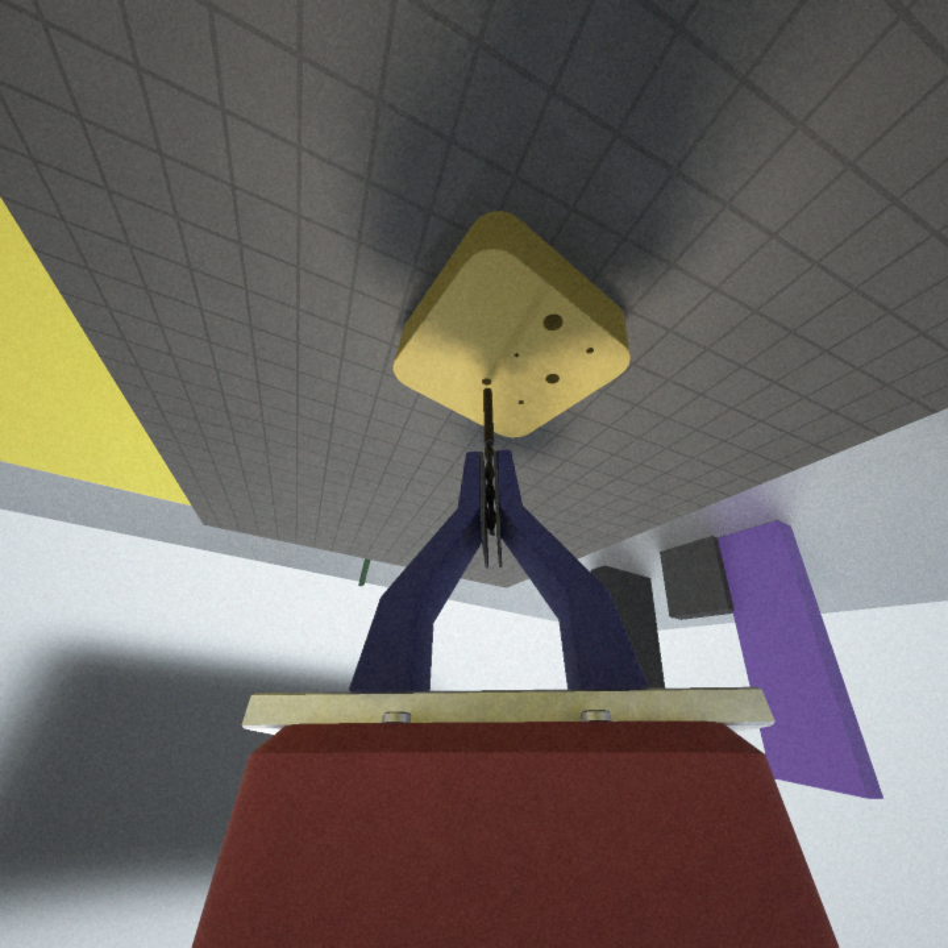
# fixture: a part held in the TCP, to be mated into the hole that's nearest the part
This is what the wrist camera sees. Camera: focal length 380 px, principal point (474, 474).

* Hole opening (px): (486, 382)
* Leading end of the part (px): (487, 390)
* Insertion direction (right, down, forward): [0.10, -0.86, 0.50]
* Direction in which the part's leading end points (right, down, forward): [0.00, -0.78, 0.63]
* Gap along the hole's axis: 4.3 mm
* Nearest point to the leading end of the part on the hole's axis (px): (485, 390)
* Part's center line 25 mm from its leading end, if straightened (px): (481, 445)
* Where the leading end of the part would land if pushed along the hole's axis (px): (488, 382)

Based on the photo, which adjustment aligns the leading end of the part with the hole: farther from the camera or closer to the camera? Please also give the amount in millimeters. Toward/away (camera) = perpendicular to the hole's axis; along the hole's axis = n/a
0.0 mm

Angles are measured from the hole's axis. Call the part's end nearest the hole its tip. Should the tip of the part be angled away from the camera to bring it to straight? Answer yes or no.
no

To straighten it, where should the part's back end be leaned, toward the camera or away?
It should be leaned away from the camera.

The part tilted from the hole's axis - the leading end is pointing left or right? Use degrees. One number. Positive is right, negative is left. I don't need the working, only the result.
-5.1

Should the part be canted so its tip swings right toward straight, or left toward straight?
Right

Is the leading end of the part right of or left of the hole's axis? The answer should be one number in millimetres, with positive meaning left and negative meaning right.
-0.7
